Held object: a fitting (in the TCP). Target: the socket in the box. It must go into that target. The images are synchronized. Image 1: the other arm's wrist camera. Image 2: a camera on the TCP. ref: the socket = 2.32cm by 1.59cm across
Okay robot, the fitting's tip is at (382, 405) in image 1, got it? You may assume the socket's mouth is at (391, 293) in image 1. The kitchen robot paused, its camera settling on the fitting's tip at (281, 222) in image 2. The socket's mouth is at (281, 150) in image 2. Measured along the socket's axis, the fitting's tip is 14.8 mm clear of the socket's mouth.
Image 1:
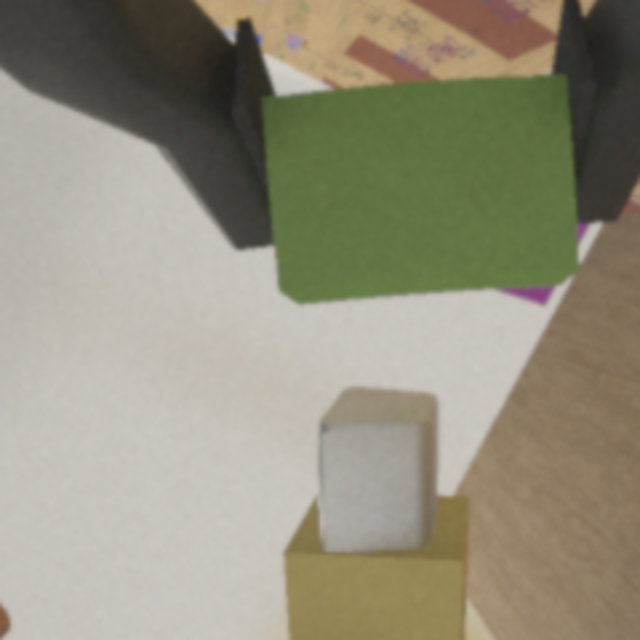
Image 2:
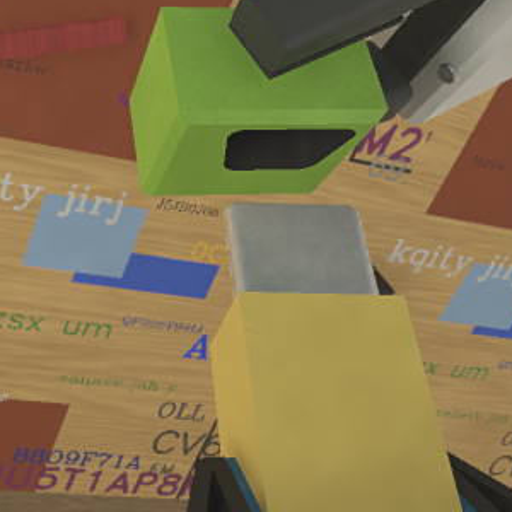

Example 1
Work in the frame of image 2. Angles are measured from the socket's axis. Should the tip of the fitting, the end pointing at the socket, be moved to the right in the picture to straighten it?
No
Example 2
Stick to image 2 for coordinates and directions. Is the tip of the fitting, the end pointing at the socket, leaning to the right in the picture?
Yes
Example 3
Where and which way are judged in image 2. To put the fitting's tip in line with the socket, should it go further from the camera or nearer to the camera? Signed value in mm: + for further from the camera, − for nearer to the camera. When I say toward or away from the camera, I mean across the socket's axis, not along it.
4.2
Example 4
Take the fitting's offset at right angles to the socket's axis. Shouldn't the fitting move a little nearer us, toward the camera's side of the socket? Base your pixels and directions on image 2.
No
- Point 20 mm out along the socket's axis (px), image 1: (404, 448)
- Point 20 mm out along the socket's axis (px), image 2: (307, 258)
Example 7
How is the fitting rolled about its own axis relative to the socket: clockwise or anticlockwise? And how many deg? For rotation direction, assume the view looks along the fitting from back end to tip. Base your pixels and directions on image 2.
Anticlockwise, 5°
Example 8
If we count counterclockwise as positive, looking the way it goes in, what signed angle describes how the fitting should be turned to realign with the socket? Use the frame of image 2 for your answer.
-5°
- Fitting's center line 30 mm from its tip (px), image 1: (384, 606)
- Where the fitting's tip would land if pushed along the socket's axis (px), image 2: (263, 143)
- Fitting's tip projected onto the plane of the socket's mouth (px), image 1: (372, 293)
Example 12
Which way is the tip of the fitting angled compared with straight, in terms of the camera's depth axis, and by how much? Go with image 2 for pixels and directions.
Away from the camera, 7°
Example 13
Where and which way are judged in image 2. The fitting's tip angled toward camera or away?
away
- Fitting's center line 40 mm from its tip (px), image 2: (329, 494)
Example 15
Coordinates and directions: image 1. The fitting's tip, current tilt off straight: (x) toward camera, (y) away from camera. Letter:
x
